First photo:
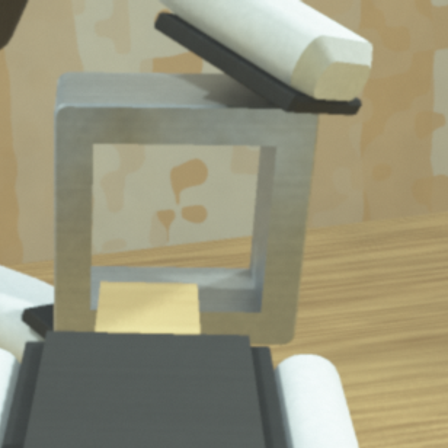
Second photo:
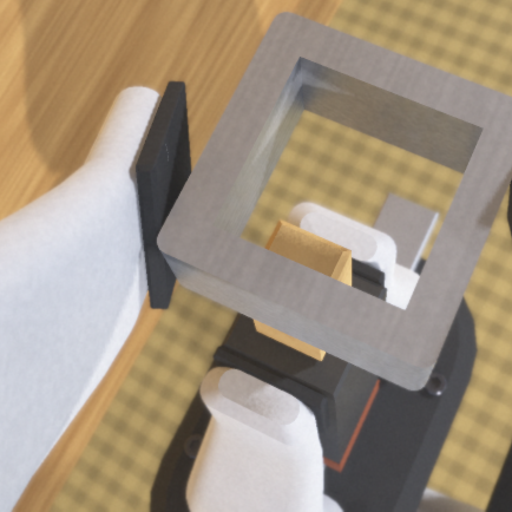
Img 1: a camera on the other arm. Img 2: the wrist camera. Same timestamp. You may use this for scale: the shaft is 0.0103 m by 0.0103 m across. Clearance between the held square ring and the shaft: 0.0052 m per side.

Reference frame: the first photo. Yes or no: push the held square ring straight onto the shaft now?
No. Tilt the held square ring's tail end 3° right, pivoting on its leading end. Move the held square ring 3.7 mm left and 5.4 mm away from the camera. Then push it straight on.

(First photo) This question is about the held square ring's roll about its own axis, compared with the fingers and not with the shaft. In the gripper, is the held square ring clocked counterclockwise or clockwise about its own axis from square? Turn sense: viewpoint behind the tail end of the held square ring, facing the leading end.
clockwise

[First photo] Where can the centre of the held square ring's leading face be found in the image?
(180, 231)

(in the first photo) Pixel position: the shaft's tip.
(147, 323)

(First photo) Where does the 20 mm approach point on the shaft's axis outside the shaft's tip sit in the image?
(149, 257)

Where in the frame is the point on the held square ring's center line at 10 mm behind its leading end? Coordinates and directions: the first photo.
(175, 201)

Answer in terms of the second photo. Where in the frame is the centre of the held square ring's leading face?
(348, 219)

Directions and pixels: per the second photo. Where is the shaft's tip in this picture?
(297, 267)

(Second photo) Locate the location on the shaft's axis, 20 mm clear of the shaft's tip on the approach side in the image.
(288, 206)

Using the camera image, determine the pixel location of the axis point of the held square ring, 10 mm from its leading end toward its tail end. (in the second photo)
(349, 188)

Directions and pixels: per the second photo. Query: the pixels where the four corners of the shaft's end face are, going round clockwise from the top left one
(281, 224), (343, 251), (313, 311), (251, 282)

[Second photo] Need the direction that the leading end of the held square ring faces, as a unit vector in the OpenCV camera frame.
[0.05, 0.38, 0.92]

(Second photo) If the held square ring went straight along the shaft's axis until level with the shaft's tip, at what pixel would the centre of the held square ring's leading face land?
(349, 260)

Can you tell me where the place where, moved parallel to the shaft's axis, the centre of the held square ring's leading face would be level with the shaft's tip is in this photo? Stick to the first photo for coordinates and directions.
(181, 276)

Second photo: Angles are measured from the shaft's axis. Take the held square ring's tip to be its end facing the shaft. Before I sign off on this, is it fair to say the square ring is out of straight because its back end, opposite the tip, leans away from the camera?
No

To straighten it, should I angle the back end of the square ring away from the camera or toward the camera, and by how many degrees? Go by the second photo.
Away from the camera, 3 degrees
